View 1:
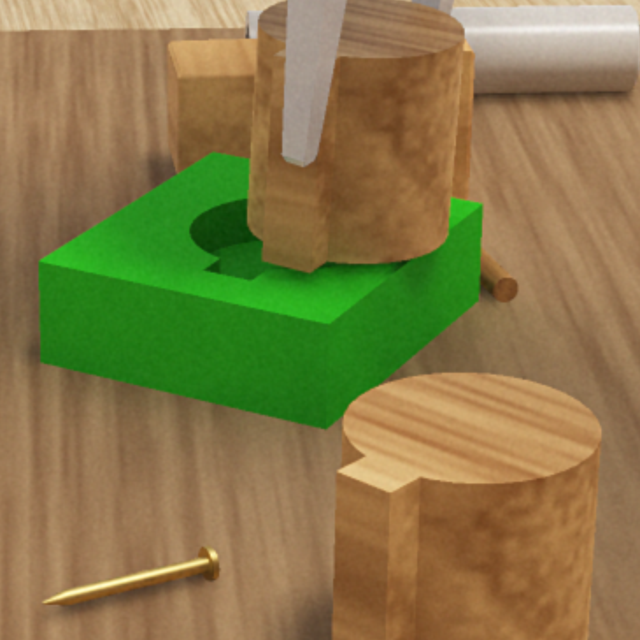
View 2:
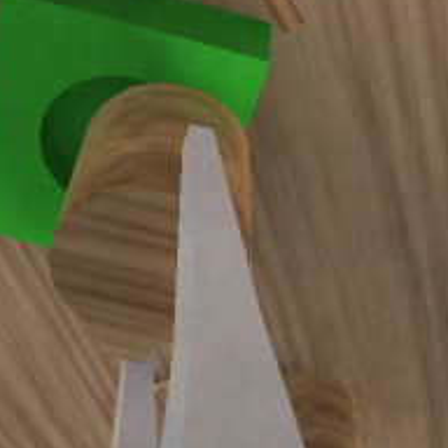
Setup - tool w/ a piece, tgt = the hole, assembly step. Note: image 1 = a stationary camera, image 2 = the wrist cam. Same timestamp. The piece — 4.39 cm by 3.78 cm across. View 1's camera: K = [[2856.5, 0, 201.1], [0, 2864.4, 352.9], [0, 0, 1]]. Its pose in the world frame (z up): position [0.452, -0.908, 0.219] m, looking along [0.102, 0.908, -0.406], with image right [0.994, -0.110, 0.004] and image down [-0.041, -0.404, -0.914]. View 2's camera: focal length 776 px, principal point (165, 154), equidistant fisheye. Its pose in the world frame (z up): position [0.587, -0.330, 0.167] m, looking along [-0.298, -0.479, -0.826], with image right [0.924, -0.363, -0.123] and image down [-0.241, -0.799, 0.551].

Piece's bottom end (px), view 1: (347, 225)
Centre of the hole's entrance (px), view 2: (119, 149)
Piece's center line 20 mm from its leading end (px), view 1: (354, 124)
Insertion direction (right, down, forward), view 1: [0.00, 0.91, 0.41]
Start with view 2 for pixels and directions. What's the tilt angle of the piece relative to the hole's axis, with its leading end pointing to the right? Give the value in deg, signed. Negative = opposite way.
-2
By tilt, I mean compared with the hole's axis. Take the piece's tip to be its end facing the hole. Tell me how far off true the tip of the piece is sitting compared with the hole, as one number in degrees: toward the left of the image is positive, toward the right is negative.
2°
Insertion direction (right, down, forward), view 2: [0.12, -0.55, 0.83]
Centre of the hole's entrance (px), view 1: (289, 231)
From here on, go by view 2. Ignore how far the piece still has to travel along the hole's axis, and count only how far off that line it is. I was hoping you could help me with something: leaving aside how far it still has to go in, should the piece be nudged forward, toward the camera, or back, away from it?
back
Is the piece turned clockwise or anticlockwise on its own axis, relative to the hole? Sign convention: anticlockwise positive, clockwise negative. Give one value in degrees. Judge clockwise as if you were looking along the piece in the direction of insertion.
0
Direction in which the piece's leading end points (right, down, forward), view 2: [0.08, -0.55, 0.83]
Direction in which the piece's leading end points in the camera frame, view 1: [-0.04, 0.91, 0.41]
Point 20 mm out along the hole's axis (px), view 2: (103, 201)
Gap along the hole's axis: 2 mm
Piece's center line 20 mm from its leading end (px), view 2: (157, 210)
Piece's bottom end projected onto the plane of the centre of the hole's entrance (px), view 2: (167, 151)
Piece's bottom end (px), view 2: (165, 157)
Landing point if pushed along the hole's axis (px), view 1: (347, 236)
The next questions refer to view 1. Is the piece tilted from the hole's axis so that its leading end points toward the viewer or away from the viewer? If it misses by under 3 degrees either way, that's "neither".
neither
